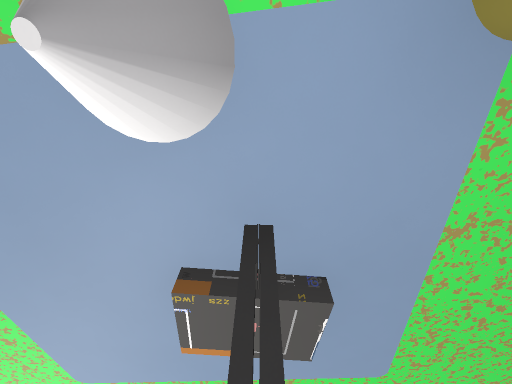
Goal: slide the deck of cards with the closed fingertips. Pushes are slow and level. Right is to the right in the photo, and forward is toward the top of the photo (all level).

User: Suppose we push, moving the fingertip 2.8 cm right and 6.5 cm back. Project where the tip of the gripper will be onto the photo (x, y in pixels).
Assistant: [301, 316]

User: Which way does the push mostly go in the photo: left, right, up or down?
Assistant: down

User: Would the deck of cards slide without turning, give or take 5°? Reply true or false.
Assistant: false
